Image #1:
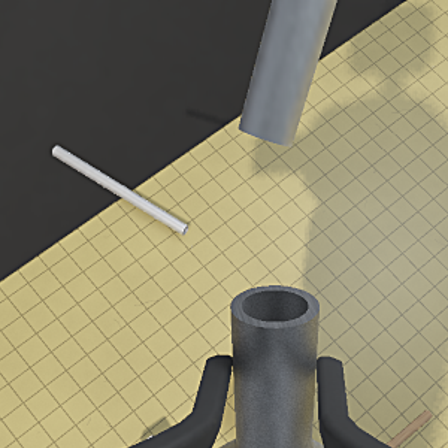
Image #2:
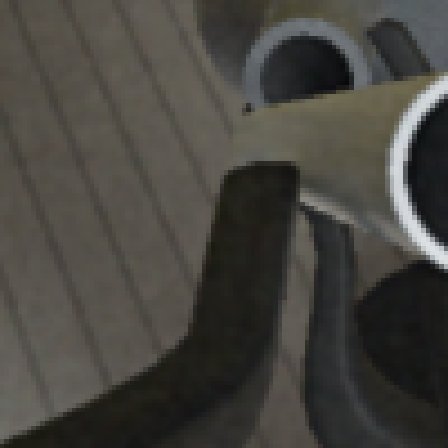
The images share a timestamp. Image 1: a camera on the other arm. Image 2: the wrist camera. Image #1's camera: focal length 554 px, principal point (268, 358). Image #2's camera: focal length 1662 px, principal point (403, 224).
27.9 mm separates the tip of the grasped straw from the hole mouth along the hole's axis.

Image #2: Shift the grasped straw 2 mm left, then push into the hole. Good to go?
No. That move goes the wrong way. Tilt the grasped straw's rear end 10 degrees left and 16 degrees down in the image, pivoting on its tip. Shift the grasped straw 2 mm right. Then guide it straight in.
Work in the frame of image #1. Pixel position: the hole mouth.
(275, 305)
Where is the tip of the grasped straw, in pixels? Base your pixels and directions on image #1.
(265, 137)
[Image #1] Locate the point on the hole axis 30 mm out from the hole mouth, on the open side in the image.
(276, 123)
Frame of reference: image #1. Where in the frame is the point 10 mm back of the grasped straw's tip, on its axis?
(285, 65)
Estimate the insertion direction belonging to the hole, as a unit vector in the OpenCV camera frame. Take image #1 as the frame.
[0.00, 0.83, 0.56]
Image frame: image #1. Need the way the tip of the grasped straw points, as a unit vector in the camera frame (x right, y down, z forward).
[-0.30, 0.85, 0.43]
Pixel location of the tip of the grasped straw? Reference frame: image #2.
(270, 145)
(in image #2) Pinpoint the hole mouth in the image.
(306, 80)
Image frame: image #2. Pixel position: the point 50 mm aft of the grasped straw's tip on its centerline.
(316, 150)
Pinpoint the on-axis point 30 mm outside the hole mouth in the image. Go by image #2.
(285, 148)
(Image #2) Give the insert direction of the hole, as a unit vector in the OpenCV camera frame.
[0.02, -0.33, 0.95]
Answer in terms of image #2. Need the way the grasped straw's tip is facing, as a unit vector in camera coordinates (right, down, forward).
[-0.15, -0.06, 0.99]
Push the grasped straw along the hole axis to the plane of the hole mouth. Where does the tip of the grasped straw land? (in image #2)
(292, 82)
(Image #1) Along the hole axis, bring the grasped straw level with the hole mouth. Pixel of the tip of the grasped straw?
(265, 303)
